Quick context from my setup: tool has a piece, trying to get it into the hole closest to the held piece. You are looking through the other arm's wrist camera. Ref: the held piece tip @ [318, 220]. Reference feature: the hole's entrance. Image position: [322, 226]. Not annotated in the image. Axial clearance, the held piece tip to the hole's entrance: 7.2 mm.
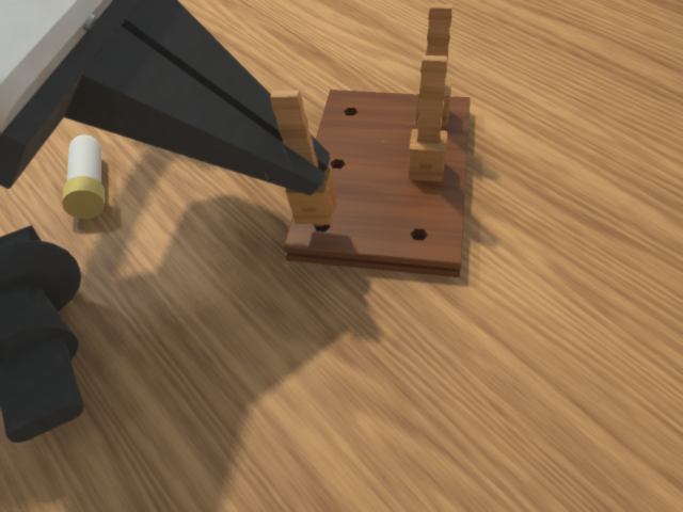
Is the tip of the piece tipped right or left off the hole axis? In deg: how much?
Right, 6°
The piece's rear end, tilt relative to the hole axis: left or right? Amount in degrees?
Left, 6°
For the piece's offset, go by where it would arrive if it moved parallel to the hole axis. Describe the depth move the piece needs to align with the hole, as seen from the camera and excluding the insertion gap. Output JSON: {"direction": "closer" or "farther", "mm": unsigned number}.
{"direction": "farther", "mm": 3.7}
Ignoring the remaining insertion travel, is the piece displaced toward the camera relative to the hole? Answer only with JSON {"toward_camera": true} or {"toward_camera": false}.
{"toward_camera": true}
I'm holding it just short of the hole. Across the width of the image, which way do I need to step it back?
To the right.
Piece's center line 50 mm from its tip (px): [291, 120]
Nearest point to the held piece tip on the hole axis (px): [320, 213]
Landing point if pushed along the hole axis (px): [320, 233]
